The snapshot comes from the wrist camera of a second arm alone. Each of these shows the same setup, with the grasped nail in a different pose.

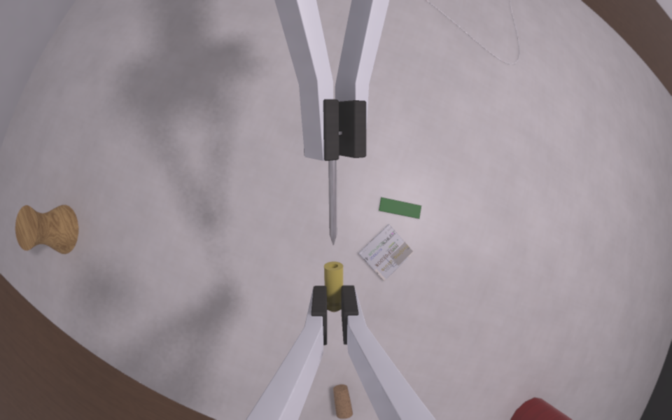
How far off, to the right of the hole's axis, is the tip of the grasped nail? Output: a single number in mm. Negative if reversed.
0.0
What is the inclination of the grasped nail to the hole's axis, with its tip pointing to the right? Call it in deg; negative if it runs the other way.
0
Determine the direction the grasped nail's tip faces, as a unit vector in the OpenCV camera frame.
[0.01, 0.96, 0.29]

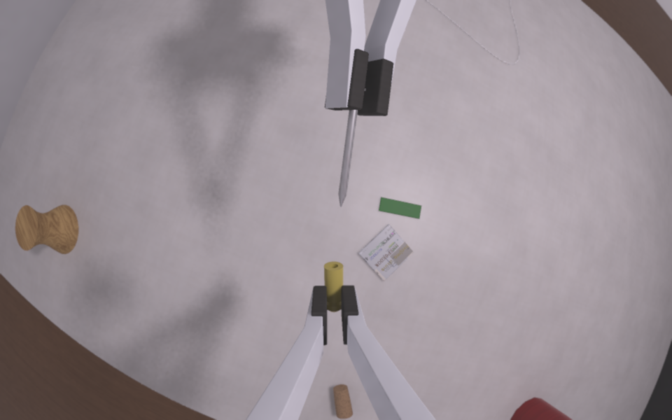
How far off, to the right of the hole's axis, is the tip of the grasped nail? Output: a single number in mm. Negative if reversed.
3.2
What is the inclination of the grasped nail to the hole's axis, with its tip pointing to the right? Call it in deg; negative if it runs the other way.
-8
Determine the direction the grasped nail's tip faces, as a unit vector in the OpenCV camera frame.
[-0.12, 0.97, 0.20]

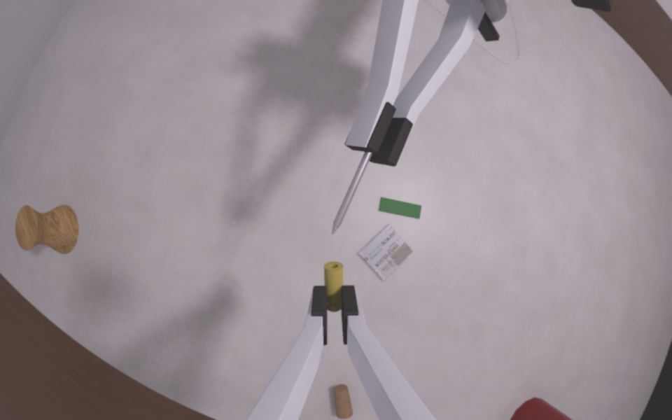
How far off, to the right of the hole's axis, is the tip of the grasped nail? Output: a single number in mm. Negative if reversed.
-0.5
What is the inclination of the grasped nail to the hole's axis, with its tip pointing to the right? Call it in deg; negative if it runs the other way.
-25
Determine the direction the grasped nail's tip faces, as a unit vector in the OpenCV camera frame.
[-0.41, 0.91, -0.02]

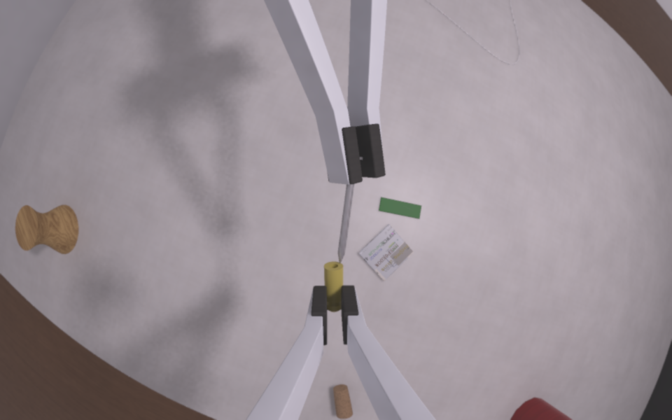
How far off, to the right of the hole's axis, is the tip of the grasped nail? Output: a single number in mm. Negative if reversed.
2.8
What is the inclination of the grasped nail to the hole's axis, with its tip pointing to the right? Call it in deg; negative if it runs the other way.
-7
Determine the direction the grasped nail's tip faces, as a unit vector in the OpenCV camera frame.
[-0.12, 0.97, 0.19]

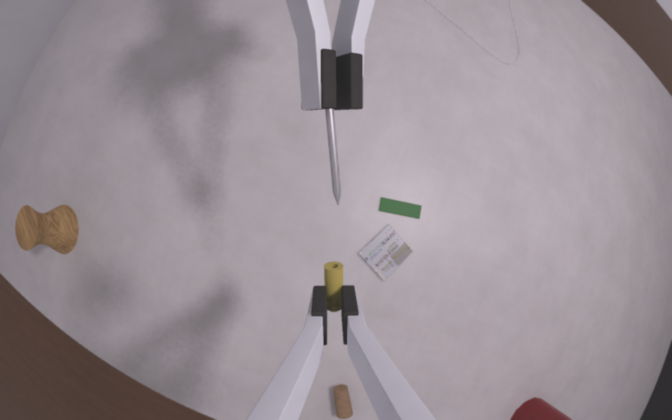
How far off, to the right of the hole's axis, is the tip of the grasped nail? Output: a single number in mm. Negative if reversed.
2.1
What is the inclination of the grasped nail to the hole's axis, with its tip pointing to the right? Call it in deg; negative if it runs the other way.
5
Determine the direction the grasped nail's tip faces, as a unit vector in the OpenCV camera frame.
[0.09, 0.98, 0.16]

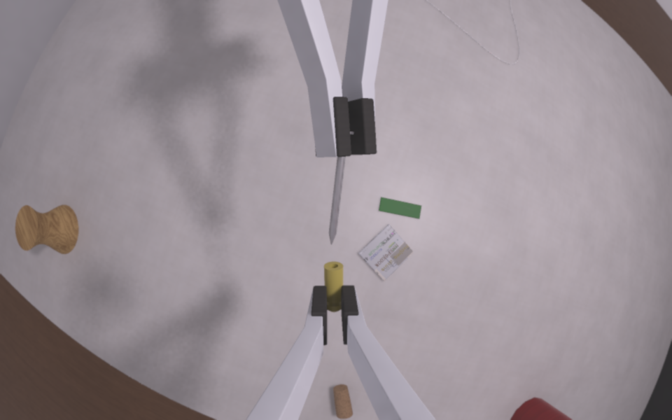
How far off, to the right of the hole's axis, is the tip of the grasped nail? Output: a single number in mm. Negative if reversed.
-0.9
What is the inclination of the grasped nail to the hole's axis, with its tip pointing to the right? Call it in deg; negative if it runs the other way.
-7
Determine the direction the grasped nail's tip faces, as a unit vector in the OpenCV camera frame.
[-0.11, 0.96, 0.25]

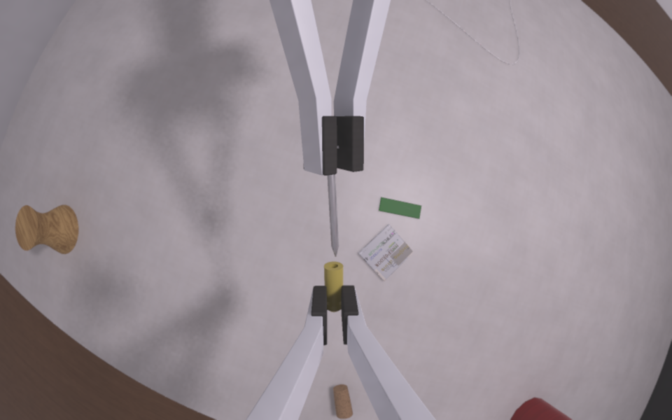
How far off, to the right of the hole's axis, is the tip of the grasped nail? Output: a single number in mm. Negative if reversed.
1.0
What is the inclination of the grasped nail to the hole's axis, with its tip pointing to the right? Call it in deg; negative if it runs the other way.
2
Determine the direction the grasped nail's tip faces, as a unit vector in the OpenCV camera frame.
[0.05, 0.97, 0.22]

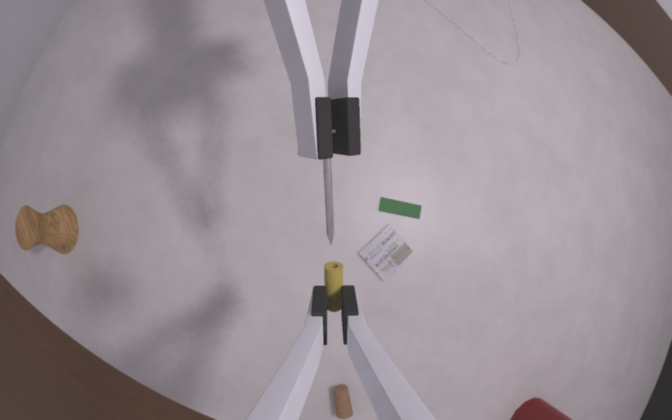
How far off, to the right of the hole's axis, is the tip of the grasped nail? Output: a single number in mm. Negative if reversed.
-1.0
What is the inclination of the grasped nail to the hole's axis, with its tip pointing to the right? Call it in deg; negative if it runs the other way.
2
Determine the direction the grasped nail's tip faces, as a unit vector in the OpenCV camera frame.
[0.04, 0.96, 0.29]
